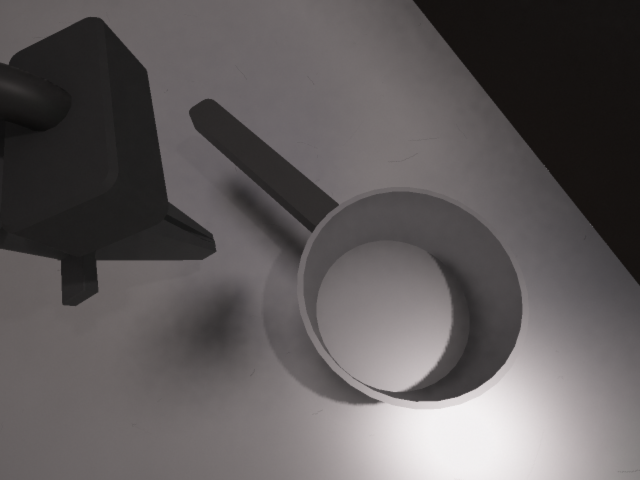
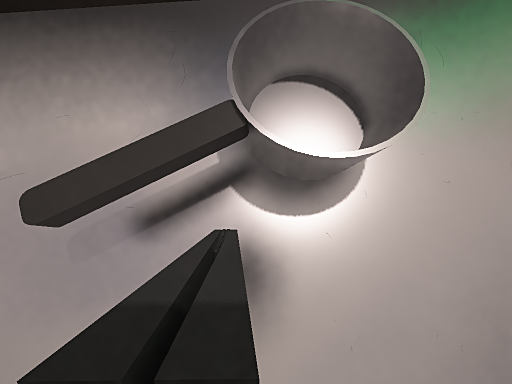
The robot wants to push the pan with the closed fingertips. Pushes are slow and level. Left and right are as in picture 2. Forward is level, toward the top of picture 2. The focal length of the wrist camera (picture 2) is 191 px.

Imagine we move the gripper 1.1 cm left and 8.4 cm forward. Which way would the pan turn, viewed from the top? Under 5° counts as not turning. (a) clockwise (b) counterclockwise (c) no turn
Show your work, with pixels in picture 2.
The push goes from (226, 238) to (215, 114).
In picture 2, it goes mostly up.
The center of mass is at (301, 110). Projected to the push's height, it's at (308, 89).
The push's line passes left of the center of mass.
Pushing up, left of the center of mass, turns it clockwise.
Answer: a

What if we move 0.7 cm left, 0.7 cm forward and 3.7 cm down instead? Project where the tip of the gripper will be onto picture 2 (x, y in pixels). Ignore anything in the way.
(226, 231)

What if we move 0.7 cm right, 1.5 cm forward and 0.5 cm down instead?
(240, 214)

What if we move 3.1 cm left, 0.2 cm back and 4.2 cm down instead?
(195, 242)
